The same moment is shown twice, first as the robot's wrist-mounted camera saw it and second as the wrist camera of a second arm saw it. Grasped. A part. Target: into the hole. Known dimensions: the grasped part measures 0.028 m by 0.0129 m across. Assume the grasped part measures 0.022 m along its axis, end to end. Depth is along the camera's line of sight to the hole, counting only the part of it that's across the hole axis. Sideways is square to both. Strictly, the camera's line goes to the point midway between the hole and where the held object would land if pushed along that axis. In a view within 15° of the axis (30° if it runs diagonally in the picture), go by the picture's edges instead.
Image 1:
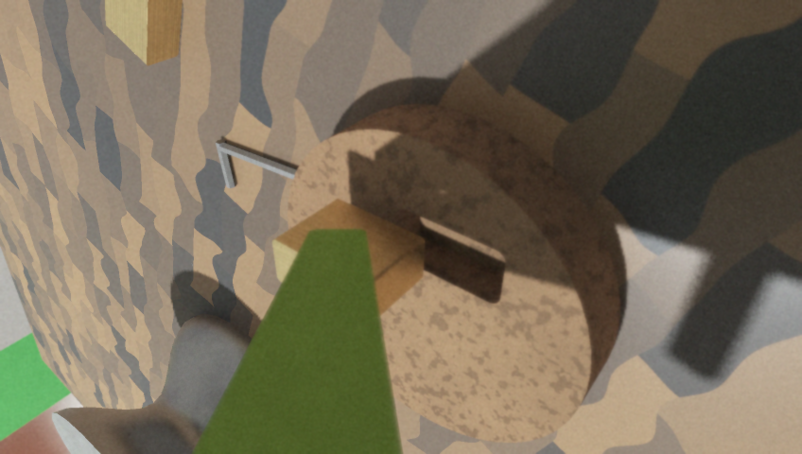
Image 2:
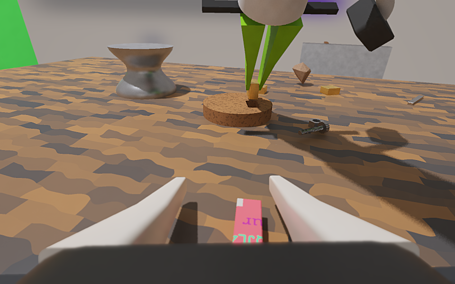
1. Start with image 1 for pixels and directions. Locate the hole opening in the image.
(446, 255)
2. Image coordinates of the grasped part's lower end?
(378, 237)
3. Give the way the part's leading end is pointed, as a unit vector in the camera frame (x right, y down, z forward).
[0.60, -0.46, 0.65]
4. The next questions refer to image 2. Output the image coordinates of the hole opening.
(252, 104)
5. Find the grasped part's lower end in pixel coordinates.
(252, 96)
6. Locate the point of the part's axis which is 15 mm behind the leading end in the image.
(252, 86)
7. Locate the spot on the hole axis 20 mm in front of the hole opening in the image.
(253, 89)
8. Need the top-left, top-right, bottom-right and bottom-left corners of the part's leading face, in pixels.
(246, 93), (254, 93), (258, 99), (248, 99)
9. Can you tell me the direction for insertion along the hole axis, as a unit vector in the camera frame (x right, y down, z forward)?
[-0.02, 0.89, 0.45]
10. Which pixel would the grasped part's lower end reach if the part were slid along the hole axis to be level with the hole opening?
(251, 100)
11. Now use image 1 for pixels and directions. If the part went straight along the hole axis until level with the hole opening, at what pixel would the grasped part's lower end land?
(393, 226)
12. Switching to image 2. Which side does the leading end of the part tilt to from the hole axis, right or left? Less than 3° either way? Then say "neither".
neither
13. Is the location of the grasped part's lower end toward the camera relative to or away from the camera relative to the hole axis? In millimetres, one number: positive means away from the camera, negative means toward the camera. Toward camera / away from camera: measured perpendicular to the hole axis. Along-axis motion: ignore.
16
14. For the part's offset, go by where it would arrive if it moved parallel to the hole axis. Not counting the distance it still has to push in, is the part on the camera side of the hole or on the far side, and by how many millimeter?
On the far side, 16 mm.
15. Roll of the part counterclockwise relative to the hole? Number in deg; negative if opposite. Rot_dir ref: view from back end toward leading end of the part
0
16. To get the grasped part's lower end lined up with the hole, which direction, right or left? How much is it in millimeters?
2 mm right
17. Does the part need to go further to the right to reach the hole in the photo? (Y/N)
Y
